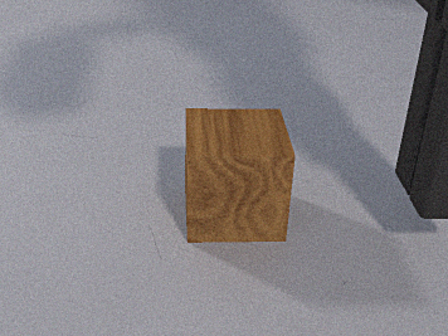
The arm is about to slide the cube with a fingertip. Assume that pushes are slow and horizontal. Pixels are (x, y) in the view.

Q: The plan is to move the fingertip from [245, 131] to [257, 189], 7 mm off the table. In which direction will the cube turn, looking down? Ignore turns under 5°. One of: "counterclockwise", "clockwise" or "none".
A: clockwise
